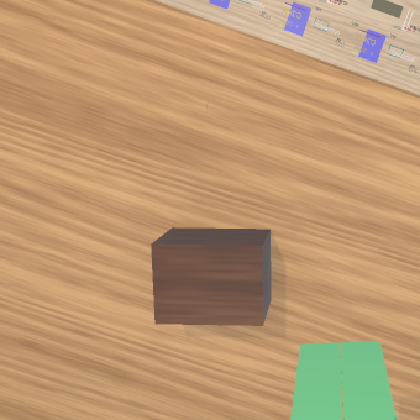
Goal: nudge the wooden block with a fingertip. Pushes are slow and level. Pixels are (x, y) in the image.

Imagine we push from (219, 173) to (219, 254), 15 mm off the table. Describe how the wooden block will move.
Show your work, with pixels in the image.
In the image, it goes mostly down.
The center of mass is at (215, 274).
The push's line passes through the center of mass.
Pushing down, through the center of mass, slides it with almost no turn.
Answer: It slides along with almost no turn.
